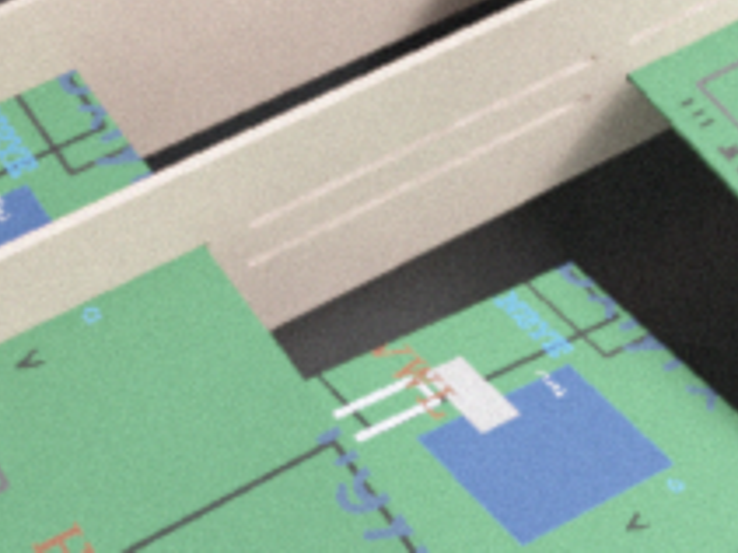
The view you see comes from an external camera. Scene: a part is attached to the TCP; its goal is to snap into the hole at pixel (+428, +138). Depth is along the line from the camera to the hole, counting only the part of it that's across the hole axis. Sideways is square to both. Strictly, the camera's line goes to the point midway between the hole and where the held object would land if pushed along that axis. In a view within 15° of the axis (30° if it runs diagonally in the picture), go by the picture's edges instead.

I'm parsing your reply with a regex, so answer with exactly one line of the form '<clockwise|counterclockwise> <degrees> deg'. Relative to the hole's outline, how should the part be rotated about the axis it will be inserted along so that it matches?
counterclockwise 15.9 deg
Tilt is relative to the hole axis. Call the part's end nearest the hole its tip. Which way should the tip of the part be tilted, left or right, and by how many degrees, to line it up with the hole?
Right, 6.8 degrees
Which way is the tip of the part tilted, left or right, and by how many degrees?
Left, 6.8 degrees
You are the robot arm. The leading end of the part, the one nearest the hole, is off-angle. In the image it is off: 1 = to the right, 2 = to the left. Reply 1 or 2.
2
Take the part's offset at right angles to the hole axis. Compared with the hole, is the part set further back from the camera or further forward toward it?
Further back
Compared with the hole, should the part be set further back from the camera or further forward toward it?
Further forward
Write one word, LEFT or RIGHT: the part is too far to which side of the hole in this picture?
LEFT
